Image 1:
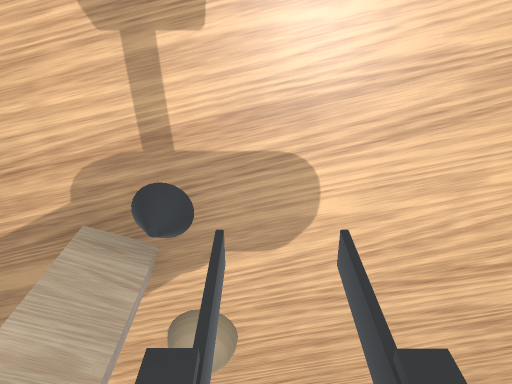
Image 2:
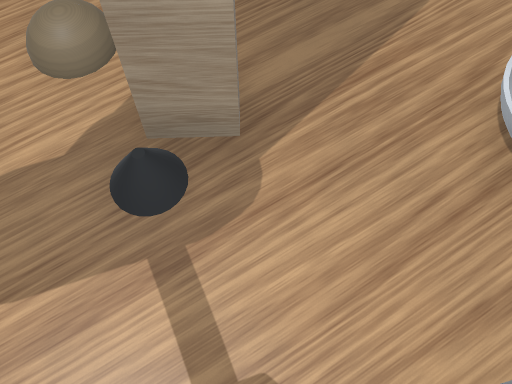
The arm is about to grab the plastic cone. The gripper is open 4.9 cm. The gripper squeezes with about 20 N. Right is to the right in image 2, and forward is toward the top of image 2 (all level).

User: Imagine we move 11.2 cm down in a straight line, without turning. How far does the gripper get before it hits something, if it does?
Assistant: About 10.3 cm
